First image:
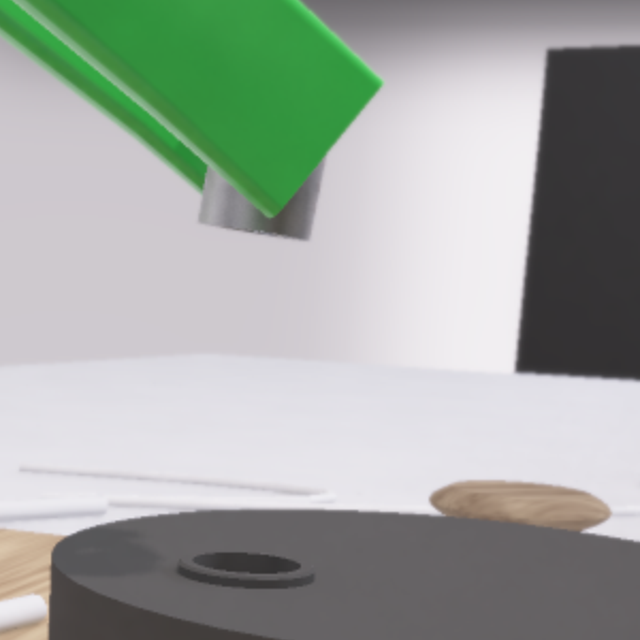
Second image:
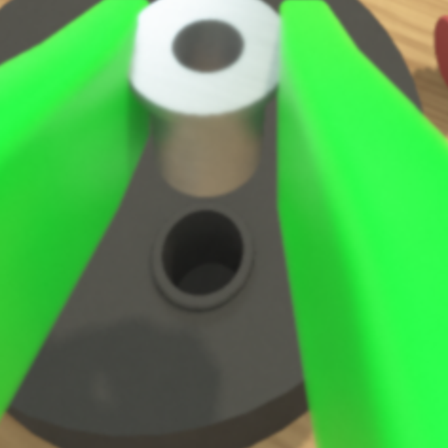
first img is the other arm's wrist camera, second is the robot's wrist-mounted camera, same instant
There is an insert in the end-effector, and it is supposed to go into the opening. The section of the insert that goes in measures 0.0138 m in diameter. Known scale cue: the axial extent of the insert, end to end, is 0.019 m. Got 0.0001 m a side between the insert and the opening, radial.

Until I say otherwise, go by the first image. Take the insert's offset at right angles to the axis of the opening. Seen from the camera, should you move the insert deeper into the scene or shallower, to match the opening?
Deeper
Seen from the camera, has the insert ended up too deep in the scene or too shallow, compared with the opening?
Too shallow
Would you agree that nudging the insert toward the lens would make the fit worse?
Yes
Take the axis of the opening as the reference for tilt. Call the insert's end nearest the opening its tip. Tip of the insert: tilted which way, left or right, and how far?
7° to the left
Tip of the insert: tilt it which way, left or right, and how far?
7° to the right
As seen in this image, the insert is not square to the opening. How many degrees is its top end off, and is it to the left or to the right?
7 degrees, to the right
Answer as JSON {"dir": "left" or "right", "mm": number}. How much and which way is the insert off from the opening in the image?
{"dir": "left", "mm": 1.8}
